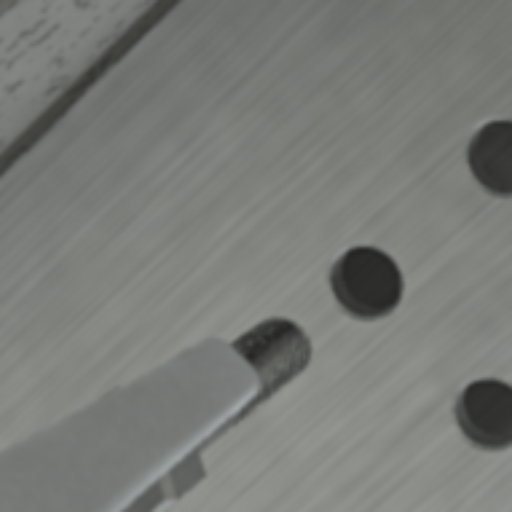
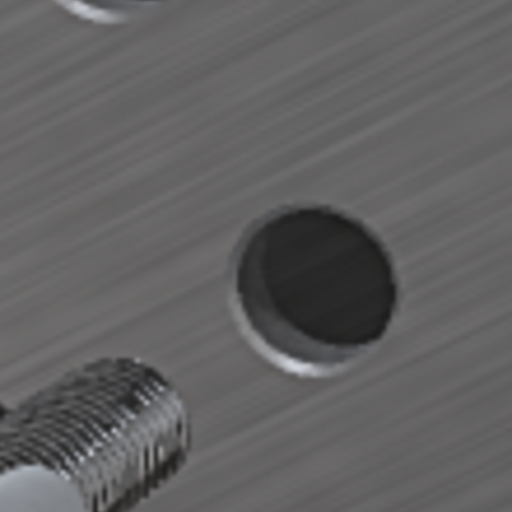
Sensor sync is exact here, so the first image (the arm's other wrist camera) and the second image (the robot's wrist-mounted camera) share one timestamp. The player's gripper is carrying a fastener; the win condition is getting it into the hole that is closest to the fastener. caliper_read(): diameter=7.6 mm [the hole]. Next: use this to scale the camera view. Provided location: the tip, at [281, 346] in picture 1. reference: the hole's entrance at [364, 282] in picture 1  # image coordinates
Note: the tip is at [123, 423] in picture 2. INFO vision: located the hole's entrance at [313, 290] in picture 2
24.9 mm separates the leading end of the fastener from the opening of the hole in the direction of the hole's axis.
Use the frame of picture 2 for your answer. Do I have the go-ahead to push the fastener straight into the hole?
Yes. It's lined up and straight, so guide it straight in.
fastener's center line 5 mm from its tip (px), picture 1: [261, 361]
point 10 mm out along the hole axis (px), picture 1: [332, 305]
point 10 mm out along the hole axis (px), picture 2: [244, 341]
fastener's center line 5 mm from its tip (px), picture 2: [79, 455]
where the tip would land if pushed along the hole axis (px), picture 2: [310, 285]
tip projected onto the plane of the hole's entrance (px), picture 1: [366, 284]
